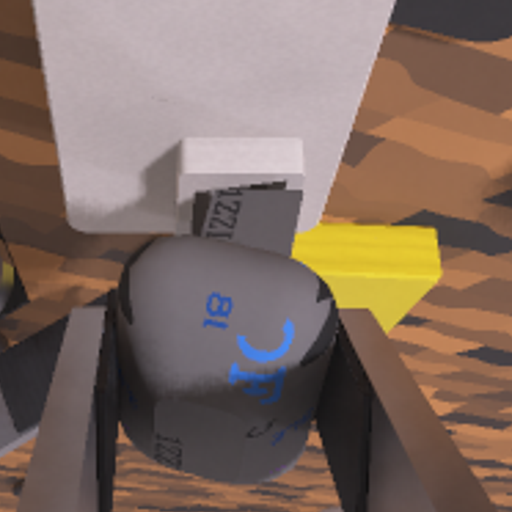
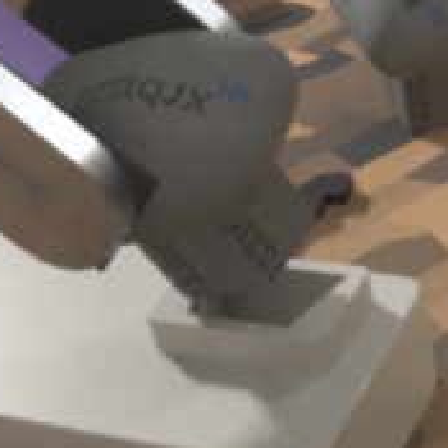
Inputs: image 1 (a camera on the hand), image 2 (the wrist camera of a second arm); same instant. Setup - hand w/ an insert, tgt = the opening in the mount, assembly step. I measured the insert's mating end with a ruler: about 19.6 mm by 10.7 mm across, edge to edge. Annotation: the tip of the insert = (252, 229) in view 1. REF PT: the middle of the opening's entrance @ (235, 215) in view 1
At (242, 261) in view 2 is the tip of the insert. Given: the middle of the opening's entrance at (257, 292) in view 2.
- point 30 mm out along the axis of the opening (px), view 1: (245, 444)
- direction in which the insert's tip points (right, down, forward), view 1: [0.30, -0.71, 0.64]
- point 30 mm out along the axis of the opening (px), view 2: (201, 74)
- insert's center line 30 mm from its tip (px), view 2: (94, 85)
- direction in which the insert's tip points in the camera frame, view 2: [0.48, 0.61, 0.63]
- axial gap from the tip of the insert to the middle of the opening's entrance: 3.1 mm
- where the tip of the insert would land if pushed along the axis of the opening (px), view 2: (248, 281)
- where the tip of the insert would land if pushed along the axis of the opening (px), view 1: (251, 207)
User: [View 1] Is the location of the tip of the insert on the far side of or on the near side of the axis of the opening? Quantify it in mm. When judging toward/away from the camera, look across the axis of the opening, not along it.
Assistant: near side, 2.1 mm
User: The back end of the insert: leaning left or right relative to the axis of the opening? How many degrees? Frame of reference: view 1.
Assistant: left, 13.3°
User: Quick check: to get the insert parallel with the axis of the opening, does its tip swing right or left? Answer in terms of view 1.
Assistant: left
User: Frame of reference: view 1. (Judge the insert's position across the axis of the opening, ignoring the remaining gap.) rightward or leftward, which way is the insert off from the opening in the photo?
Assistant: rightward
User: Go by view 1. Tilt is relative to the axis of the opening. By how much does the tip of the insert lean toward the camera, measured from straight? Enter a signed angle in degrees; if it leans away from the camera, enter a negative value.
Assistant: -17.0°
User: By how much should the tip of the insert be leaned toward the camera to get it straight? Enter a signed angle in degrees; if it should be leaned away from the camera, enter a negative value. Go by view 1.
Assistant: 17.0°
